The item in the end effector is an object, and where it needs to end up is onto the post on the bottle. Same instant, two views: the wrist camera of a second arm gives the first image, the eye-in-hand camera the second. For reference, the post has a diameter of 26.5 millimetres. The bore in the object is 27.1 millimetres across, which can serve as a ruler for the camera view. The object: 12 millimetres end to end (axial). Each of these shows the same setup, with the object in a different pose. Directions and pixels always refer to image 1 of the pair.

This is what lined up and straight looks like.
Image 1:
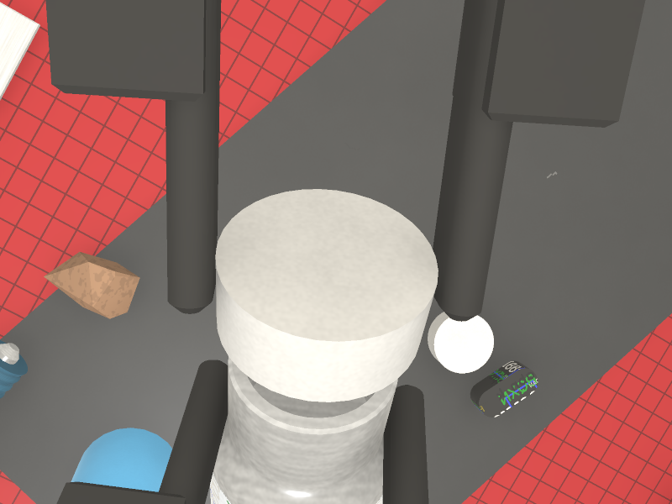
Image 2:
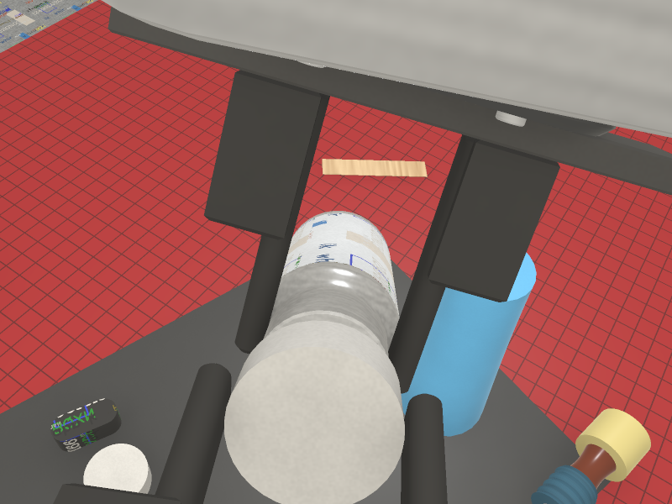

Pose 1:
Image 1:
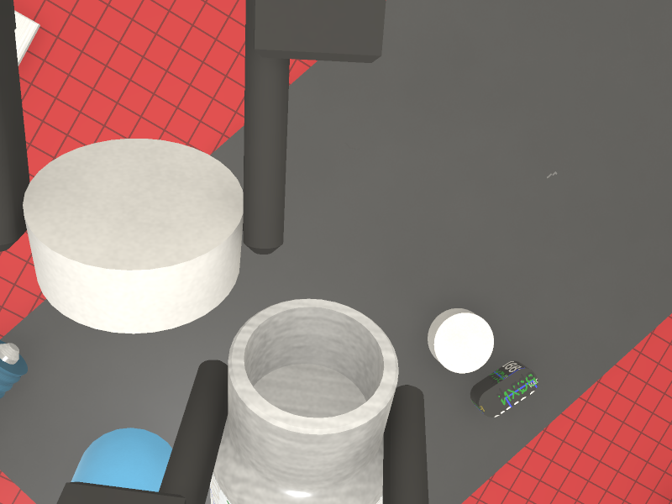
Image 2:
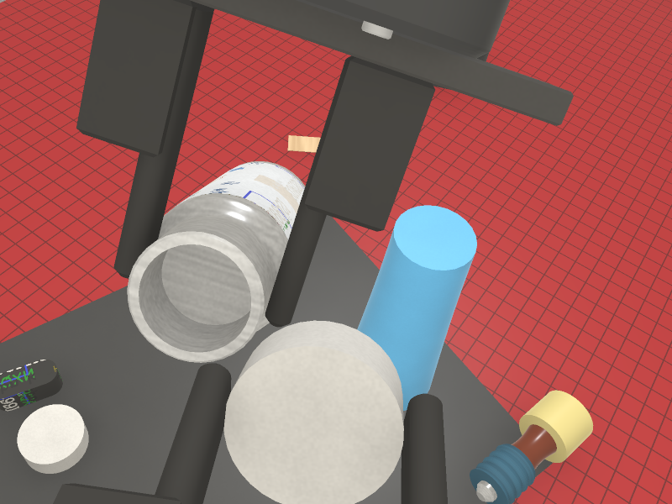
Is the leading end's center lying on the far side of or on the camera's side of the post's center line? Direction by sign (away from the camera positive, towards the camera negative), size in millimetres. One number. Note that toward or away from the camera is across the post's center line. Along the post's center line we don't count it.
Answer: 12
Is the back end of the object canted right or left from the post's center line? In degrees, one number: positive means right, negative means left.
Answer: 2
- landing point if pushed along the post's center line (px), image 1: (147, 303)
